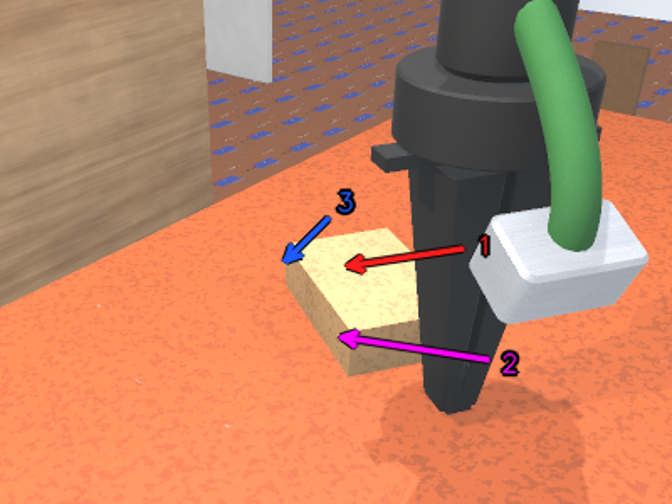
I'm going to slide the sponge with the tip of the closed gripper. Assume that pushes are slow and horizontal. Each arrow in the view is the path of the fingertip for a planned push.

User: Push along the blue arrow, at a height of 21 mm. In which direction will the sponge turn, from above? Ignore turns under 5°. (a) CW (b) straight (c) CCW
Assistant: c
